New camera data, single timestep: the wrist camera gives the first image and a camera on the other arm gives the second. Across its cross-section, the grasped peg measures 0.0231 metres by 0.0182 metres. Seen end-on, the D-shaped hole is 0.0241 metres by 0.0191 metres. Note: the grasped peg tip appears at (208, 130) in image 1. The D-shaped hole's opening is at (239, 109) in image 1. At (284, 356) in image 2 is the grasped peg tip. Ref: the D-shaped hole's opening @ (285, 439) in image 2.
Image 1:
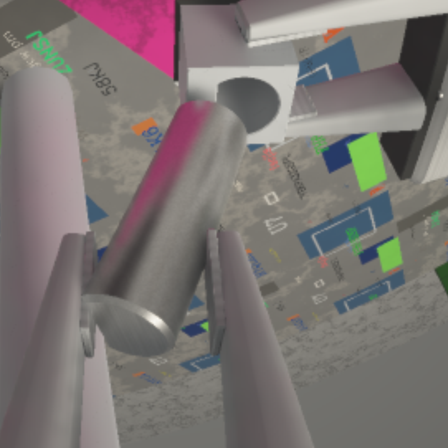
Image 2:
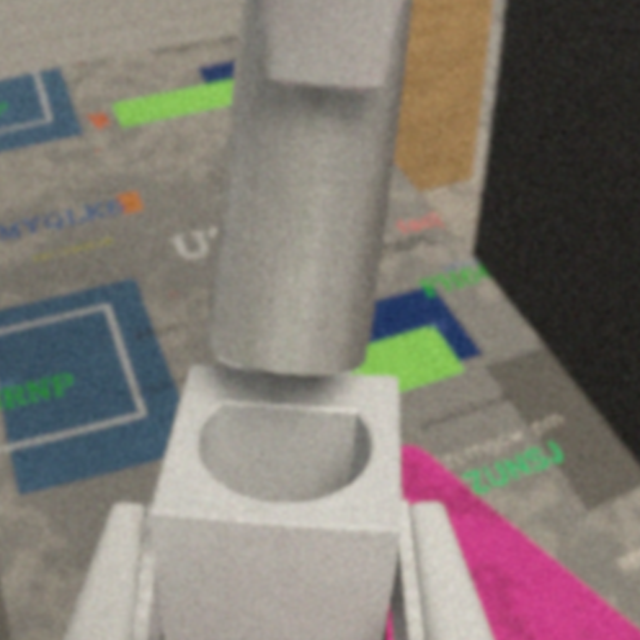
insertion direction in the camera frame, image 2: [0.00, 0.90, 0.44]

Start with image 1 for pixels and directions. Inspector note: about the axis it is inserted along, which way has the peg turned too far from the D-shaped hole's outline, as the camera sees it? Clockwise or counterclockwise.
counterclockwise

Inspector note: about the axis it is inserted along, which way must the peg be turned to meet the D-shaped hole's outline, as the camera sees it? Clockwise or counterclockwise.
clockwise
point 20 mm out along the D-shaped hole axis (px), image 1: (248, 160)
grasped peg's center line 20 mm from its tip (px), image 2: (301, 219)

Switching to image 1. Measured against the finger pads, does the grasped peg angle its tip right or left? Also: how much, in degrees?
20.5° right
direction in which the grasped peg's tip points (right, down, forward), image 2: [-0.11, 0.99, 0.11]
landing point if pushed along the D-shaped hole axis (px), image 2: (283, 395)
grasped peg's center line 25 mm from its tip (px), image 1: (182, 192)

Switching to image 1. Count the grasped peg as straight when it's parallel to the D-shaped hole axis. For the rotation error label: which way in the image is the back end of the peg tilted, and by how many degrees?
Left, 19.2°
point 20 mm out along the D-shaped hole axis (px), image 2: (288, 323)
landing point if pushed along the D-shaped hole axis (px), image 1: (206, 112)

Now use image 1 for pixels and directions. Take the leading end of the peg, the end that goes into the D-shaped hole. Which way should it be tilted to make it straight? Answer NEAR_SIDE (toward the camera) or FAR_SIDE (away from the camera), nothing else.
NEAR_SIDE
